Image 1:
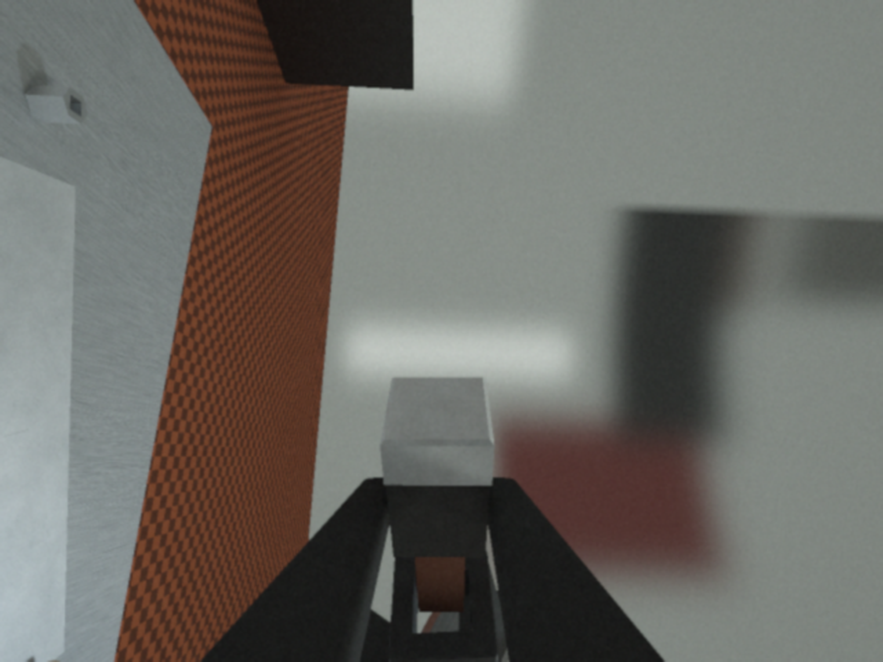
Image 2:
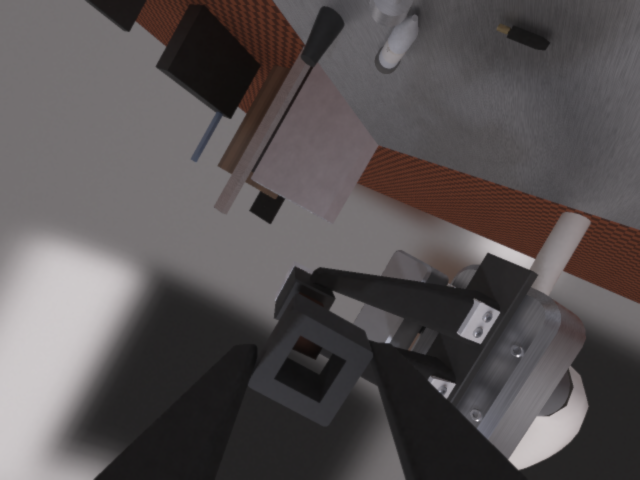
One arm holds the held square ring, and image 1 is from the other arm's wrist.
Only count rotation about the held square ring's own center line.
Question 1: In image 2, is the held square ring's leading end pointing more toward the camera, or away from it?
away
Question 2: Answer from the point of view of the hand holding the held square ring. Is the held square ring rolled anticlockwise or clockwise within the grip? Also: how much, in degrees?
31° clockwise
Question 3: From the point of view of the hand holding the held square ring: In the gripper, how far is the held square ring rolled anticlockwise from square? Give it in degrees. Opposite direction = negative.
-31
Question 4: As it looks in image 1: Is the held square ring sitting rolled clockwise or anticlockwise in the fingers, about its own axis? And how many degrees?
31° anticlockwise
